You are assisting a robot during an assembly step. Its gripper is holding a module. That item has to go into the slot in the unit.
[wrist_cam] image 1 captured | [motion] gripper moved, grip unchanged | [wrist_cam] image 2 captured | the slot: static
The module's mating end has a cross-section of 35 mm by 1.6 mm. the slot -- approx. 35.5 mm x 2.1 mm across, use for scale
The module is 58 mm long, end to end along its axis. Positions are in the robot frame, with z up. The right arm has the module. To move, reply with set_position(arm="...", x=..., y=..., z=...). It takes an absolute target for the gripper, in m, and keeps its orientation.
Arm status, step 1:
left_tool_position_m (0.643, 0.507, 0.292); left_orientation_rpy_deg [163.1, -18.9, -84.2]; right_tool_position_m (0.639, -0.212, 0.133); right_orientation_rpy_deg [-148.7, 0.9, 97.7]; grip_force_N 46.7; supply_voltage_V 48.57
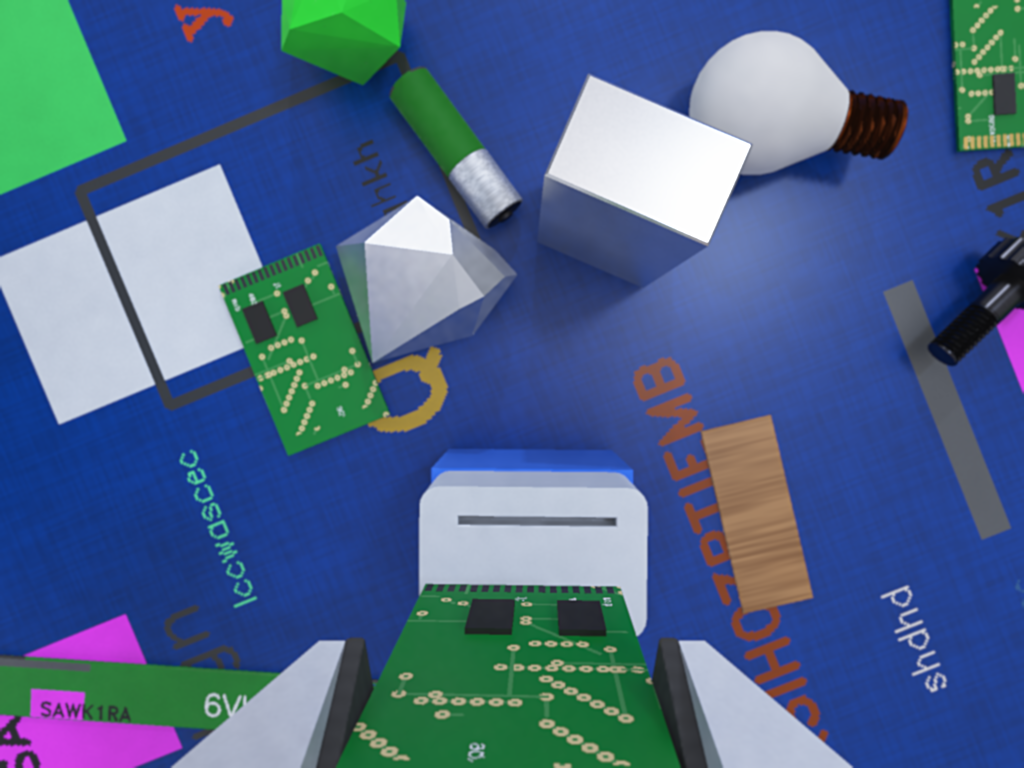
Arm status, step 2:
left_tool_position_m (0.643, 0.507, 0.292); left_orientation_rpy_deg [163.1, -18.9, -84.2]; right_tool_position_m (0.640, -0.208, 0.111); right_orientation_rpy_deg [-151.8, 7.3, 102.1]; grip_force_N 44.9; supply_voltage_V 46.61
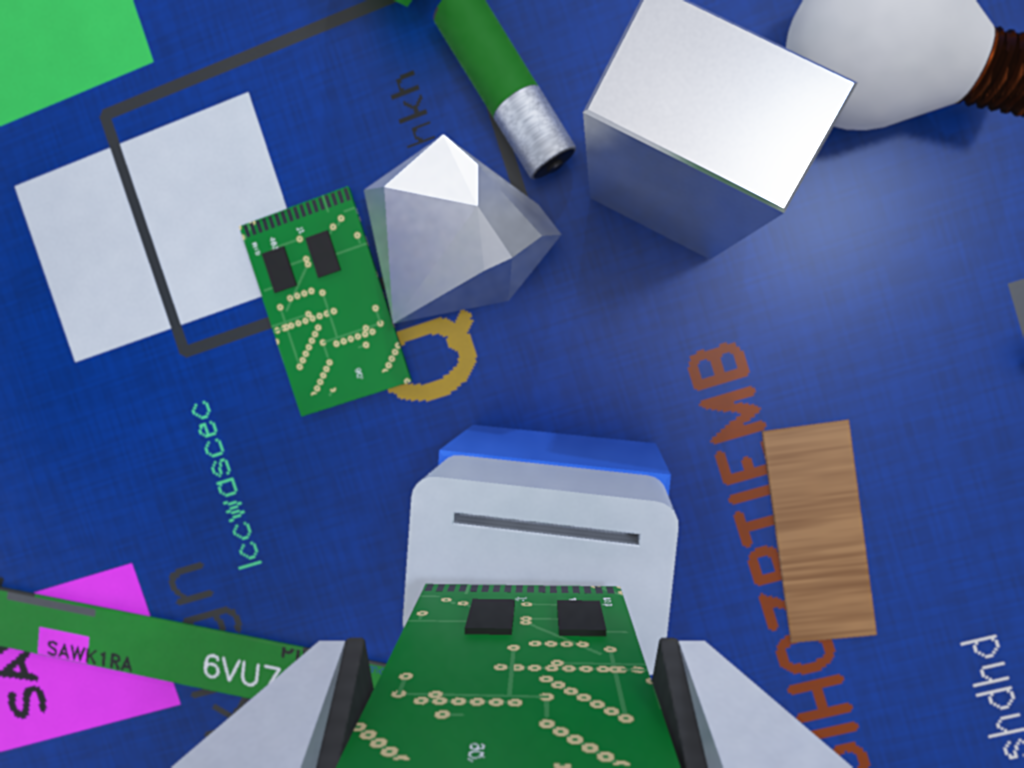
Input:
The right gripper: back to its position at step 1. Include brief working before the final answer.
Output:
Now at (0.640, -0.208, 0.111)
Move by (-0.001, -0.004, 0.022)
x: 0.640 - 0.001 = 0.639
y: -0.208 - 0.004 = -0.212
z: 0.111 + 0.022 = 0.133
Answer: set_position(arm="right", x=0.639, y=-0.212, z=0.133)
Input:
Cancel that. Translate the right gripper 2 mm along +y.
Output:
set_position(arm="right", x=0.640, y=-0.206, z=0.111)
